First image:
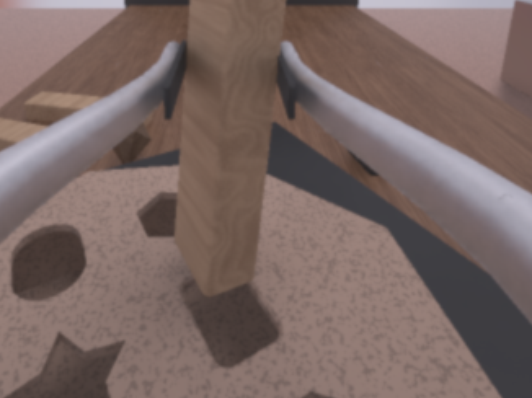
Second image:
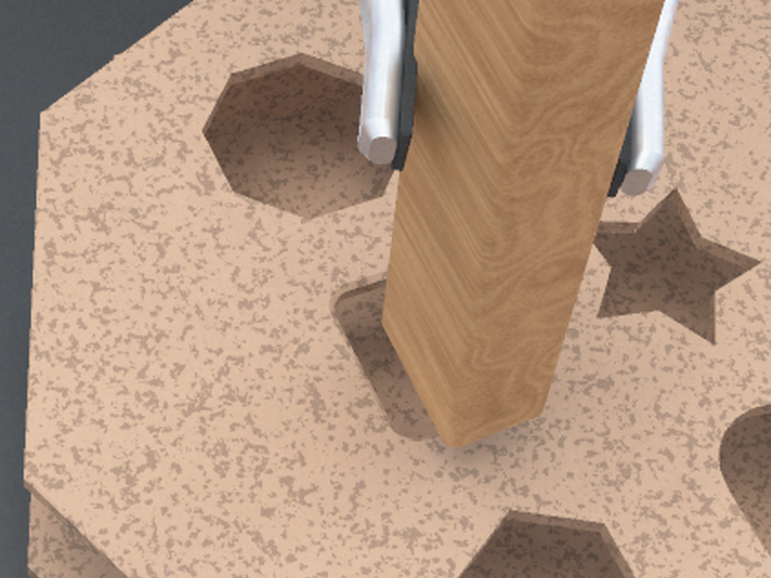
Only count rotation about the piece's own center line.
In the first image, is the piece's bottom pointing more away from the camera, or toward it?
away

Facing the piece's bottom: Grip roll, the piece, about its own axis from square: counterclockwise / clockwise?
clockwise
